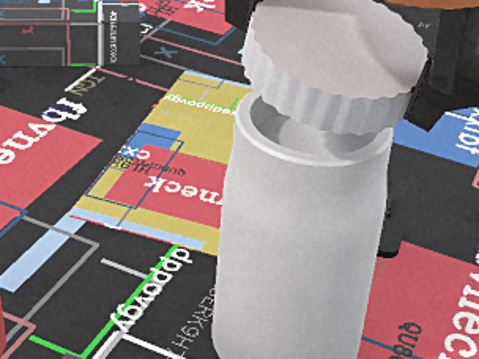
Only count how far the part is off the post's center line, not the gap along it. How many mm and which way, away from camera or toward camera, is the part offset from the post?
2.5 mm toward the camera.
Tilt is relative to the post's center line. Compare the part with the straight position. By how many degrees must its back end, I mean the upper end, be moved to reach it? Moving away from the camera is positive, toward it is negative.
+8°
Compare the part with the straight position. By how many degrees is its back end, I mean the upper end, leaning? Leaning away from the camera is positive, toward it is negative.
-8°
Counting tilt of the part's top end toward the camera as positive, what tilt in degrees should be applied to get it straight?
-8°
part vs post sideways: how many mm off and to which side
2.6 mm, right
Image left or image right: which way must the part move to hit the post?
Image left
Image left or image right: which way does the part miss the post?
Image right
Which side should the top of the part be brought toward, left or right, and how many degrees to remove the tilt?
Left, 8°
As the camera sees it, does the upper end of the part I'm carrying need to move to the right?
No
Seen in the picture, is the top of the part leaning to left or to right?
right
